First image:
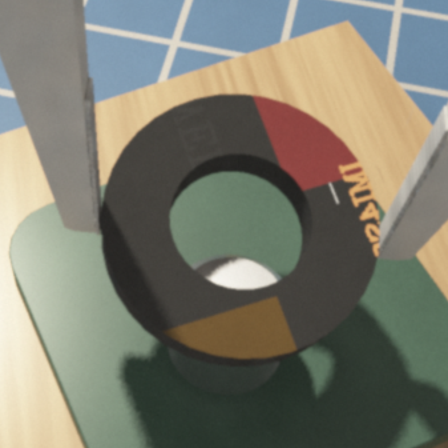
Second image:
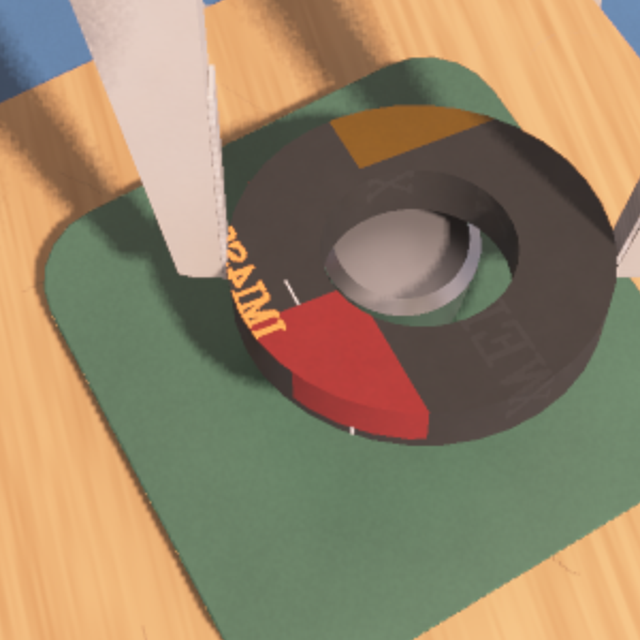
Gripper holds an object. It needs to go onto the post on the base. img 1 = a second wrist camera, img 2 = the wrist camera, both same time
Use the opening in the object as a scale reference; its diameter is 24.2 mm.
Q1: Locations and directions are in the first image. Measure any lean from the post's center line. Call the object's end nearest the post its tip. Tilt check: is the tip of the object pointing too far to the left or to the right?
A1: left
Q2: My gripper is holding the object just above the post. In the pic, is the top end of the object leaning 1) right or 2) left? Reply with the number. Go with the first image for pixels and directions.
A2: 1
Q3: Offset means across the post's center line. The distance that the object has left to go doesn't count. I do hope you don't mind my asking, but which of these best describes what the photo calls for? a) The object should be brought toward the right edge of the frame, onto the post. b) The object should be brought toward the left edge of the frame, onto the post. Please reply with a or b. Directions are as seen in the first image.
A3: a
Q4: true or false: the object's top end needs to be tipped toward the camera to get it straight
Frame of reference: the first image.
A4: false
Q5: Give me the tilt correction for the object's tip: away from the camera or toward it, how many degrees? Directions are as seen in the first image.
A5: Toward the camera, 14°
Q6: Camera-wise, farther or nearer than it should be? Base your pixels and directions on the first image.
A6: Farther
